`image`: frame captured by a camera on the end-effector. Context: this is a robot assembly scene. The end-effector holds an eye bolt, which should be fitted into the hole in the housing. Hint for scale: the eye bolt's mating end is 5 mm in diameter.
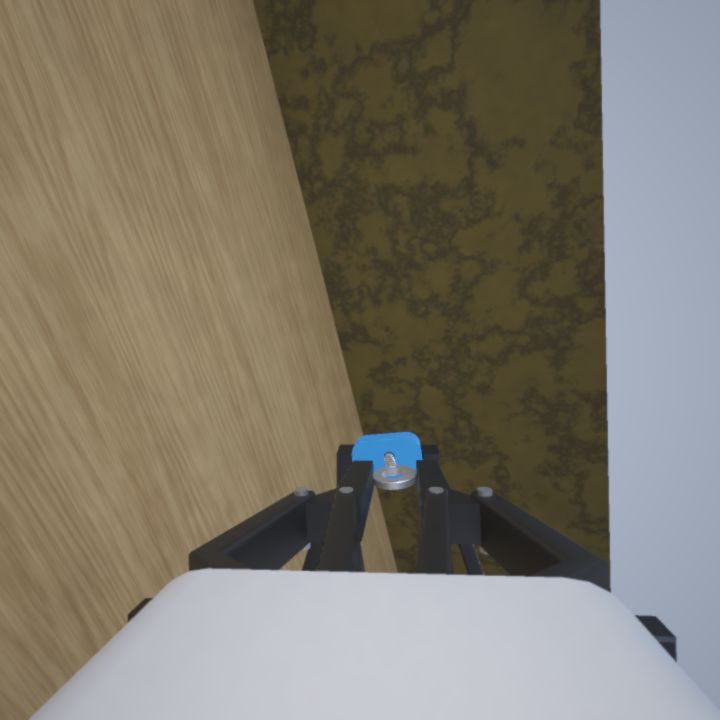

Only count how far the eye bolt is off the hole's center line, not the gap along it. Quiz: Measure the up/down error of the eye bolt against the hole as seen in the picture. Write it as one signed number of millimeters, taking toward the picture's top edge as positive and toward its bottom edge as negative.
+3.7 mm
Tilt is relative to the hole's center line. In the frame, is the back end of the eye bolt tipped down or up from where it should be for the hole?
down
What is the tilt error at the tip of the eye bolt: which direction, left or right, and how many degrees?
Left, 8°
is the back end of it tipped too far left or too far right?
right
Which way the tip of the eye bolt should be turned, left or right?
It should be turned to the right.
